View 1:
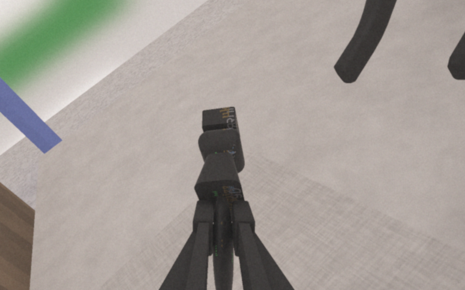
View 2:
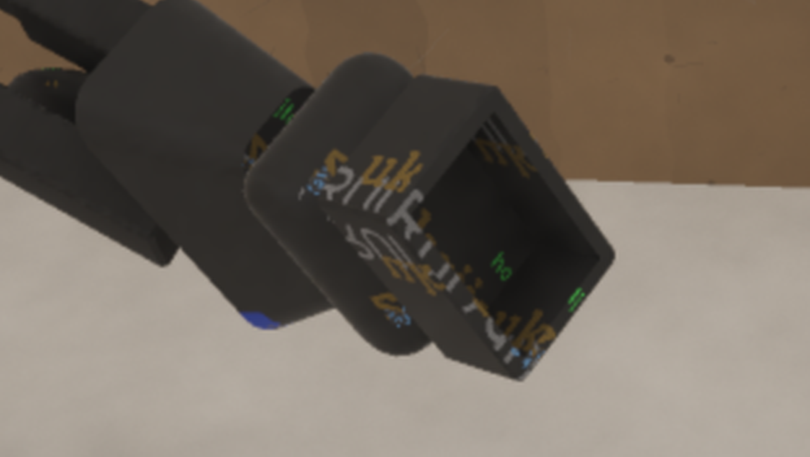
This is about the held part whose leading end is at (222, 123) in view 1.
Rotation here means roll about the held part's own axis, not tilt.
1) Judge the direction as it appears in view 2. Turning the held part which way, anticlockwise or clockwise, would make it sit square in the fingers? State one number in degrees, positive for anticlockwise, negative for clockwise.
10

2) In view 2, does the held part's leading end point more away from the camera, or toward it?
toward

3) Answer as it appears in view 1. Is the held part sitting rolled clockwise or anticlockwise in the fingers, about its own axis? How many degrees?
anticlockwise, 10°

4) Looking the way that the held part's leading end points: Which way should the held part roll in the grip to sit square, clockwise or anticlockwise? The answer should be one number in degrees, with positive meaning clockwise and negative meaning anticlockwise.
10

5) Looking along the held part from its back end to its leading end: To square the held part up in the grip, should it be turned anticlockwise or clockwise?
clockwise
